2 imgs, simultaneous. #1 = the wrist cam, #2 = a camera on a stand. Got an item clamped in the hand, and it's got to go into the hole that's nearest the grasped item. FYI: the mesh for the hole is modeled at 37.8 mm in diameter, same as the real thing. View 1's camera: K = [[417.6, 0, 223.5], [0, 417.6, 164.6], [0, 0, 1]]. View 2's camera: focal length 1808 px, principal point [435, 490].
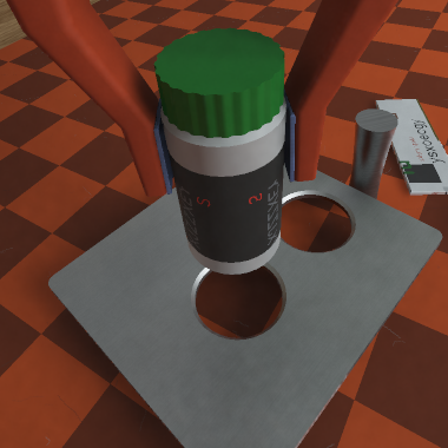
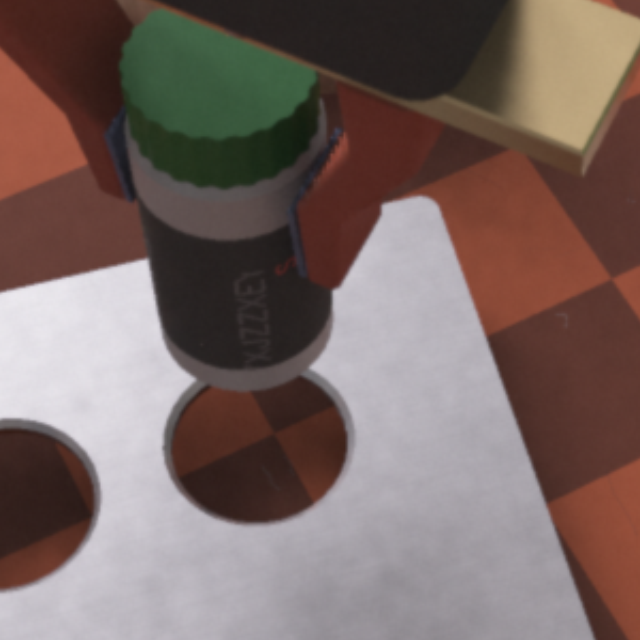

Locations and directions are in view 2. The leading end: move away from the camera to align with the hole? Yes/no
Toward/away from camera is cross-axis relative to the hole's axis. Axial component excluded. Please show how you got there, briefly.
View 2: leading end at [247, 324], hole at [259, 439]
View 1: leading end at [233, 236], hole at [238, 293]
Let g be the gap along the axis, d the offset away from view 2's camera, and s the offset to the right in view 2
s ≈ 1.2 mm
In view 2 it looks 22.2 mm out along the axis: 0.49 g + 0.87 d = 22.2
In view 1 it looks 19.5 mm out along the axis: 0.53 g - 0.69 d - 0.49 s = 19.5
Solving: g = 41.0 mm, d = 2.4 mm
=> No
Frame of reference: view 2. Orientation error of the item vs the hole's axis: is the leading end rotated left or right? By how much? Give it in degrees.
Left, 1°
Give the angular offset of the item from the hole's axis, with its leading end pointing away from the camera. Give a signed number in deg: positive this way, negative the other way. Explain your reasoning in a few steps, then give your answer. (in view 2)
Leading end at [247, 324]
50 mm back along its center line: [228, 152]
If it were straight, that would be at [224, 164]
The difference has a component of 11.3 px away from the camera
At about 4.79 px/mm, that's 11.3 / 4.79 = 2.4 mm
Its tail end leans asin(2.4 / 50) = 3° that way, so its leading end points towards the camera
=> -3
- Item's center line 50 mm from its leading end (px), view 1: [224, 127]
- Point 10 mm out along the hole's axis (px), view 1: [236, 280]
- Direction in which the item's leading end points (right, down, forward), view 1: [0.07, 0.72, 0.69]
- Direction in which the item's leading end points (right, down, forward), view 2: [-0.03, 0.50, 0.87]
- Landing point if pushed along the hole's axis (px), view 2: [262, 428]
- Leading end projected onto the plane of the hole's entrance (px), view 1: [240, 299]
